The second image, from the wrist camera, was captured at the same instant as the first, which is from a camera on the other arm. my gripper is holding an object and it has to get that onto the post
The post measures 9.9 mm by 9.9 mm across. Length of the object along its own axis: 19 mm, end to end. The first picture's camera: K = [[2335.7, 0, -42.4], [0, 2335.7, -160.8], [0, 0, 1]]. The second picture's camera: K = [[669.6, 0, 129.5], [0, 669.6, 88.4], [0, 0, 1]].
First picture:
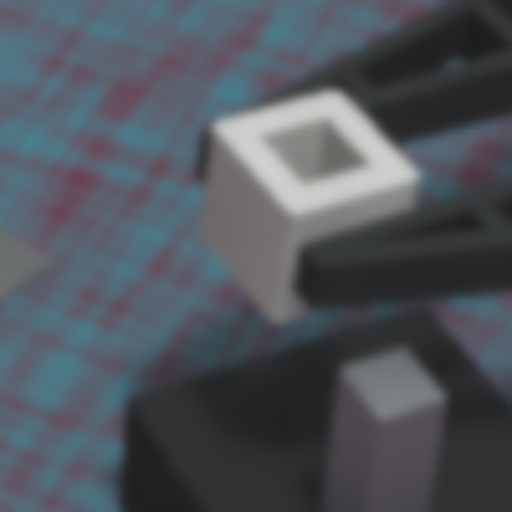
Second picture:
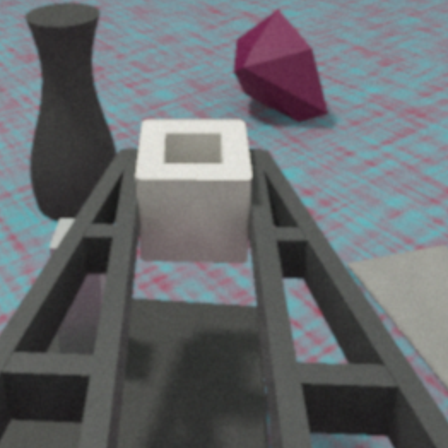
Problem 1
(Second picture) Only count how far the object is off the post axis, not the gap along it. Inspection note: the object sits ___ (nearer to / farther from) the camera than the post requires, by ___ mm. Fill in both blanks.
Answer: Nearer to, 2.4 mm

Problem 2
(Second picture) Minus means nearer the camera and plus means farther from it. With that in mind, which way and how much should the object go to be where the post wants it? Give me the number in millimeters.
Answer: +2.4 mm

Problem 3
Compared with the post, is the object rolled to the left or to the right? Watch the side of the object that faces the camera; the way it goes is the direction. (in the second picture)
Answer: Right

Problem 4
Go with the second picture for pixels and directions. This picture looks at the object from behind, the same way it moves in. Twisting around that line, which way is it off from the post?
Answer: Counterclockwise.

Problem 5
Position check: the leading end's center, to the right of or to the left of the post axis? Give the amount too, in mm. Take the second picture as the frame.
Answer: Right, 23.2 mm

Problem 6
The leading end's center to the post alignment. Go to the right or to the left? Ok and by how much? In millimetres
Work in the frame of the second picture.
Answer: Left, 23.2 mm

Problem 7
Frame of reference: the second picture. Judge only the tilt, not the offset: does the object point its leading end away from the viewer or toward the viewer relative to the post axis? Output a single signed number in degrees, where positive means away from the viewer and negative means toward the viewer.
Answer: 2.6

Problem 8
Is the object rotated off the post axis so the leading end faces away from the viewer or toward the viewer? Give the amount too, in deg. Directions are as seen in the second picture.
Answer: Away, 2.6°
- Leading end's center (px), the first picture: (296, 259)
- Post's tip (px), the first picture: (392, 383)
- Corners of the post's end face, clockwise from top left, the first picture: (339, 368), (404, 347), (446, 398), (380, 420)
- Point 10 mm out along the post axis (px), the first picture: (401, 326)
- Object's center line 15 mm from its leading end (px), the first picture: (311, 174)
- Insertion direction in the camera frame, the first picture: [-0.01, 0.85, 0.53]
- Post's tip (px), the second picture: (78, 234)
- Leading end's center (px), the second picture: (193, 228)
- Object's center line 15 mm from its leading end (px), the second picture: (193, 166)
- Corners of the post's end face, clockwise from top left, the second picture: (60, 218), (106, 220), (98, 250), (49, 248)
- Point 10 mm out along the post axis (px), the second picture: (75, 192)
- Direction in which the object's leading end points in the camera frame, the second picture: [0.05, 0.89, 0.46]
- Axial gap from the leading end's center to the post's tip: 2.1 mm
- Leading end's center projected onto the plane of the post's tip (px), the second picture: (193, 237)
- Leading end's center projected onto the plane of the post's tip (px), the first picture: (295, 271)

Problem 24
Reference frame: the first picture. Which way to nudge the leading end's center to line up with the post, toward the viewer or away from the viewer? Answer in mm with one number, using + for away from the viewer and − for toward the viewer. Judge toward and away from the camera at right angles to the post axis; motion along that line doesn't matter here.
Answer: -18.3
